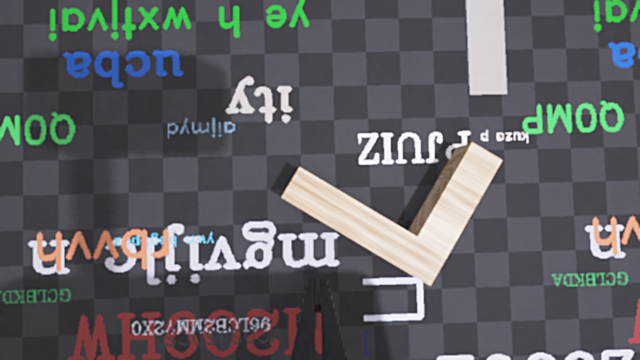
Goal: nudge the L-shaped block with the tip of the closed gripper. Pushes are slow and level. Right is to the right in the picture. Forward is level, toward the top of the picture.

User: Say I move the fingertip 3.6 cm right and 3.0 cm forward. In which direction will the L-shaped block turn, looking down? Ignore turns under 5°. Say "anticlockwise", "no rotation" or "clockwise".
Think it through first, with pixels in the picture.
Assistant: The push goes from (317, 280) to (394, 217).
In the picture, it goes mostly right.
The center of mass is at (397, 213).
The push's line passes through the center of mass.
Pushing right, through the center of mass, slides it with almost no turn.
Answer: no rotation
